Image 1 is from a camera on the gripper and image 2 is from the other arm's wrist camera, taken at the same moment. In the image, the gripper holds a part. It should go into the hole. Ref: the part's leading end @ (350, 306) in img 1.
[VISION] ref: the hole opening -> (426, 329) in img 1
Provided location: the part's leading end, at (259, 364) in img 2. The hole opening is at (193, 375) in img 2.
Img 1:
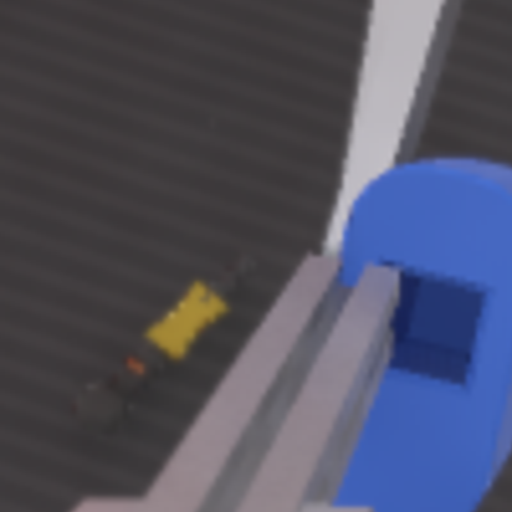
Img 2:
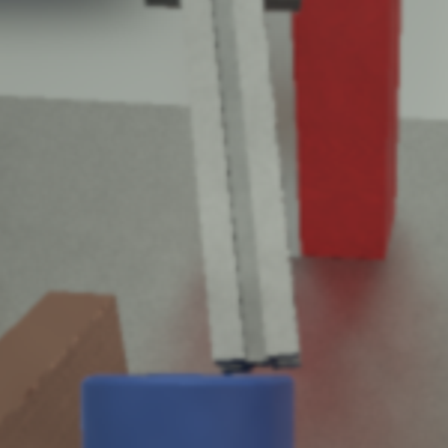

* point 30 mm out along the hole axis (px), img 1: (359, 379)
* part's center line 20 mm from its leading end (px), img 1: (315, 373)
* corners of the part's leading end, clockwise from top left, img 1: (308, 254), (401, 269), (390, 356), (299, 341)
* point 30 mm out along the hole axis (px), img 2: (192, 132)
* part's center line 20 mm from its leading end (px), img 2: (244, 210)
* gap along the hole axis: 2 mm
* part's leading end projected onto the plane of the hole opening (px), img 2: (259, 376)
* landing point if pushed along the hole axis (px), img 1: (353, 304)
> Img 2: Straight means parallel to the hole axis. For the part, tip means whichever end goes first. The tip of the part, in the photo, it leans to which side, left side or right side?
right
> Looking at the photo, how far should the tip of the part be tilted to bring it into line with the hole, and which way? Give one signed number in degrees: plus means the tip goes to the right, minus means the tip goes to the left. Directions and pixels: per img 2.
-5°
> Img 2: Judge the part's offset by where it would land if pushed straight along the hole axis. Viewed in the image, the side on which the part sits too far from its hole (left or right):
Right
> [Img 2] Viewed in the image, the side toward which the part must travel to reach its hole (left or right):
Left
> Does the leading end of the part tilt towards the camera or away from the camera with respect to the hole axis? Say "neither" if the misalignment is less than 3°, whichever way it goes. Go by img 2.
towards
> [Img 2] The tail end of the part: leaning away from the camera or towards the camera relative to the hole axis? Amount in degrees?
away, 11°
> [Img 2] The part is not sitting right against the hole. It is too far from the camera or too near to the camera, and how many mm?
Too near to the camera, by 2 mm.
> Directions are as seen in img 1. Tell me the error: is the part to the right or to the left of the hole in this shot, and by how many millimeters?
To the left, 8 millimeters
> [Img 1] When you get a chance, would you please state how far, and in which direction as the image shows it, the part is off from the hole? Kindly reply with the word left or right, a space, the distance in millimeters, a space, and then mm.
left 8 mm
